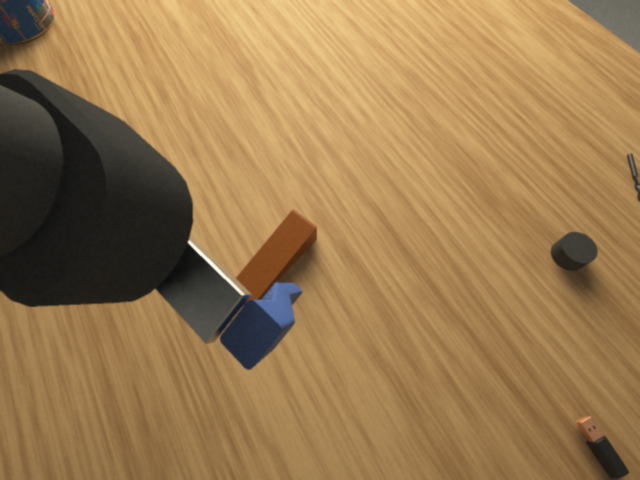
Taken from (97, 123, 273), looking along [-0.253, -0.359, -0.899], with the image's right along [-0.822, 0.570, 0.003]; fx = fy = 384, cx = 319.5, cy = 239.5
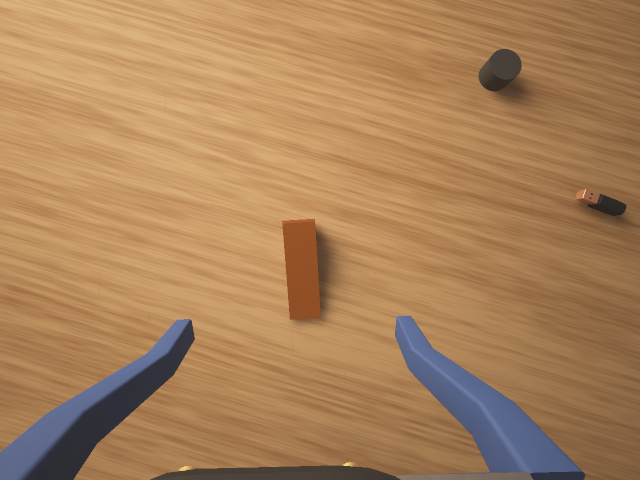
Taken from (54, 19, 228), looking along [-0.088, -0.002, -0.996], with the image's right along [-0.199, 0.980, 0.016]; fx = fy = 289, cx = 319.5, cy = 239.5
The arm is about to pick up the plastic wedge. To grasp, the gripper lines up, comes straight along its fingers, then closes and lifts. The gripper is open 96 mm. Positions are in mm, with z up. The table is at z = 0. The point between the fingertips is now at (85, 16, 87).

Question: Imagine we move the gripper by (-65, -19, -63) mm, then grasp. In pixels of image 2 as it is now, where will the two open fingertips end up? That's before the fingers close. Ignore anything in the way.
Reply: (225, 212) and (360, 210)

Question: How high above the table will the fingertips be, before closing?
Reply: 24 mm

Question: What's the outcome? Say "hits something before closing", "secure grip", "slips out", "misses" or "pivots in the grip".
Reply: misses

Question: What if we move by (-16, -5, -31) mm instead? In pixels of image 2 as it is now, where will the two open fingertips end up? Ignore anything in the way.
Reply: (213, 288) and (377, 286)

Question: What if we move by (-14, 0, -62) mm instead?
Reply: (235, 290) and (374, 288)
